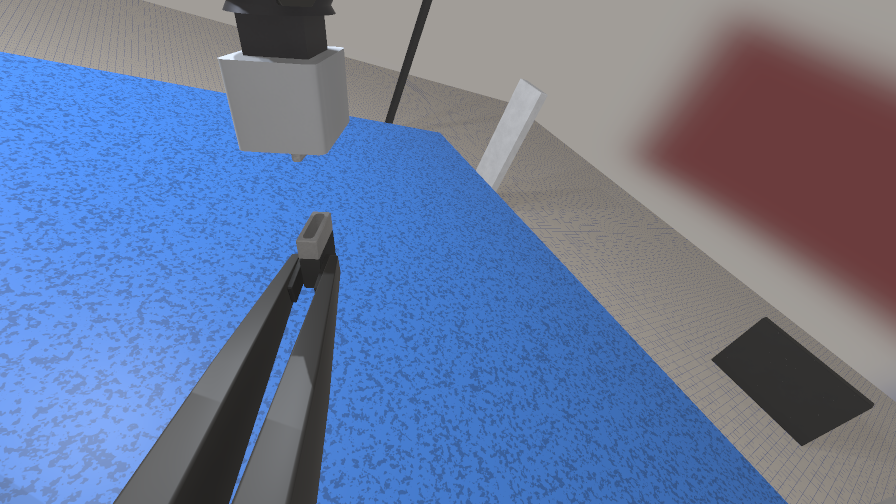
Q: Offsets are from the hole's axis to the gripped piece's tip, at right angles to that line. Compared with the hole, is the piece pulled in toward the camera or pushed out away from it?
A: Pushed out
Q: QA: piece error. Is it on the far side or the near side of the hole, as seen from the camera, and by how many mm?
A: Far side, 2 mm
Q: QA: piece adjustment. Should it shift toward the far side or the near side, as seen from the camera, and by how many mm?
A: Near side, 2 mm
